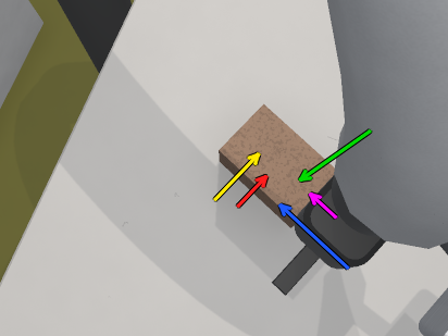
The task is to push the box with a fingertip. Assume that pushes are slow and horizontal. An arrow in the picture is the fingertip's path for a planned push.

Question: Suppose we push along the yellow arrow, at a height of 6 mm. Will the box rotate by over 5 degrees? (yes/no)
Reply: yes
